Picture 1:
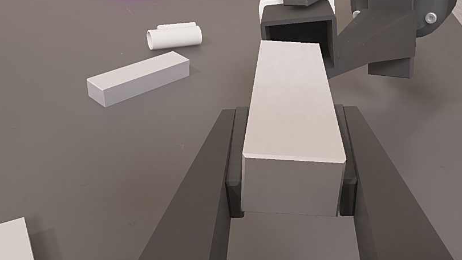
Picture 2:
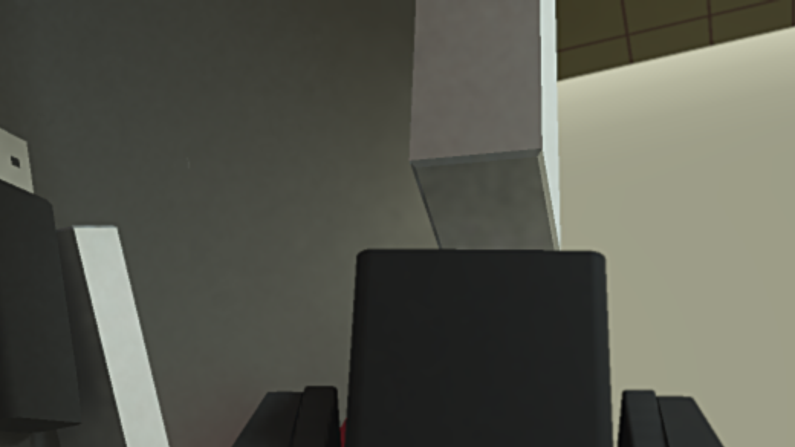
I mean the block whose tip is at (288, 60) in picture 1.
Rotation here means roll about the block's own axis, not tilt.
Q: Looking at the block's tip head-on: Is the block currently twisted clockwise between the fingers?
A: No
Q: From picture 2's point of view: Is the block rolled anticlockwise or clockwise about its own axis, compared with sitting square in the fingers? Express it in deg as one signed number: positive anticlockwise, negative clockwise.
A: 5
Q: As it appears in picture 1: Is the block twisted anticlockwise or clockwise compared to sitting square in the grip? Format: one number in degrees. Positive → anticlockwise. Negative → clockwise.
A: -5
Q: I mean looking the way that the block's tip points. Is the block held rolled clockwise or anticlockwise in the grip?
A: Clockwise
